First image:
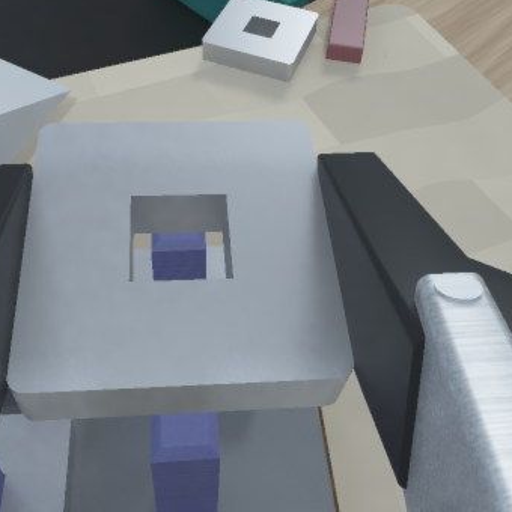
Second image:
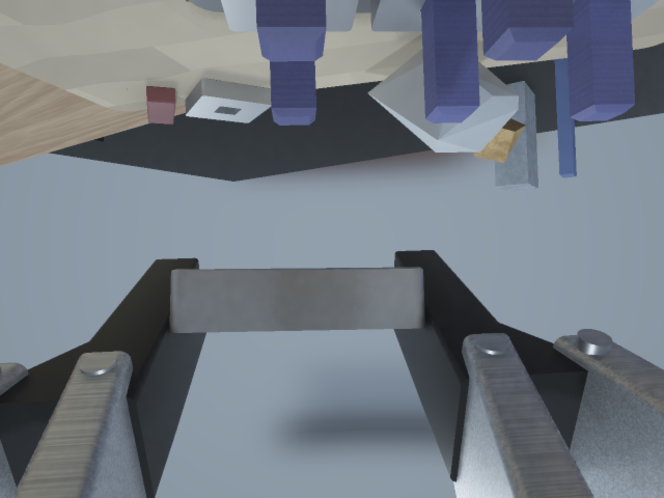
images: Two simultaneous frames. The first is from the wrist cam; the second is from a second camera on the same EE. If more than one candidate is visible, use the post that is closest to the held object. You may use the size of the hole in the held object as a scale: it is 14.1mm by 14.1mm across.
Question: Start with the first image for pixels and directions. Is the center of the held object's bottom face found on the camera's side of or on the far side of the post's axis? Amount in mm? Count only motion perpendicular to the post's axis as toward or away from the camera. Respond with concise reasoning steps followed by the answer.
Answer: The first image: leading end at (179, 271), post at (184, 422)
The second image: leading end at (299, 276), post at (292, 52)
Let g be the gap along the axis, d the offset away from the first image's camera, and s the offset to the right in the first image
s ≈ 0.1 mm
In the first image it looks 21.5 mm out along the axis: 0.4 g + 0.92 d = 21.5
In the second image it looks 43.9 mm out along the axis: 0.92 g + 0.4 d = 43.9
Solving: g = 46.3 mm, d = 3.2 mm
Answer: 3.2 mm to the far side
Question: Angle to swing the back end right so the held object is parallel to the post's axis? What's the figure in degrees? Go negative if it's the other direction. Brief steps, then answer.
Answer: Leading end at (179, 271)
10 mm back along its center line: (180, 236)
If it were straight, that would be at (178, 231)
The difference has a component of 1.9 px right
At about 7.03 px/mm, that's 1.9 / 7.03 = 0.3 mm
Its back end leans asin(0.3 / 10) = 2° that way, so its leading end points left
Answer: -2
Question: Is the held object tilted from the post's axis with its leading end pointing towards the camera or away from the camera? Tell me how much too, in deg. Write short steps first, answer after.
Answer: Leading end at (179, 271)
10 mm back along its center line: (180, 236)
If it were straight, that would be at (178, 231)
The difference has a component of 5.8 px towards the camera
At about 5.56 px/mm, that's 5.8 / 5.56 = 1.0 mm
Its back end leans asin(1.0 / 10) = 6° that way, so its leading end points away from the camera
Answer: 6 degrees away
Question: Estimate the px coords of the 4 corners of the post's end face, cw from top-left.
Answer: (160, 400), (206, 397), (209, 444), (160, 447)
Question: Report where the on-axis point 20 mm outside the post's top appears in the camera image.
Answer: (182, 373)
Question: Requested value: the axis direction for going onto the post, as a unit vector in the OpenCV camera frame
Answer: [-0.03, 0.71, 0.71]
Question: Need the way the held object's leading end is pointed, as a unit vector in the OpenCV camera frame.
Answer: [-0.06, 0.63, 0.77]
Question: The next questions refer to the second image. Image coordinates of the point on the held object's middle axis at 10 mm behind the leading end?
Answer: (299, 324)
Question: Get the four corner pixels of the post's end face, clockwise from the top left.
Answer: (268, 41), (316, 41), (314, 61), (270, 61)
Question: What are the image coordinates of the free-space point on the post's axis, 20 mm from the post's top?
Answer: (295, 148)
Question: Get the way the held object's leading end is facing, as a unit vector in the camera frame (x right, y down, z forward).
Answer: [-0.02, -0.99, 0.12]
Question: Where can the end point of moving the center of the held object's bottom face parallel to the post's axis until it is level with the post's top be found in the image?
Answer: (292, 58)
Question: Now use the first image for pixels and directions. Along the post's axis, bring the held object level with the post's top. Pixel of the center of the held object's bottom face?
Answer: (184, 406)
